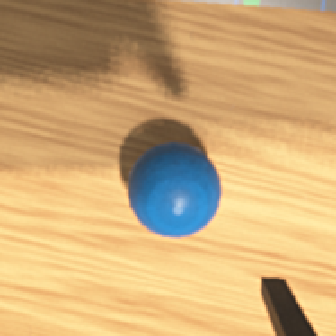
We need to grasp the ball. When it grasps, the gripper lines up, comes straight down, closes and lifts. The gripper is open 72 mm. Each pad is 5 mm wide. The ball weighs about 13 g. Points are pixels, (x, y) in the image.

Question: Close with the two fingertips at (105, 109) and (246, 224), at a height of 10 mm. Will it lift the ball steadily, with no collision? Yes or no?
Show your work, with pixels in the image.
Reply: Way in: clear.
The fingers overlap it by 25 mm from their tips.
Width at the pads: 34 mm
Once gripped, the pads press on it about 10° from head-on.
Weight: about 13 g
Center of mass: (174, 189), 5 mm horizontally from the middle of where it's gripped
The pads can hold that.
Answer: Yes
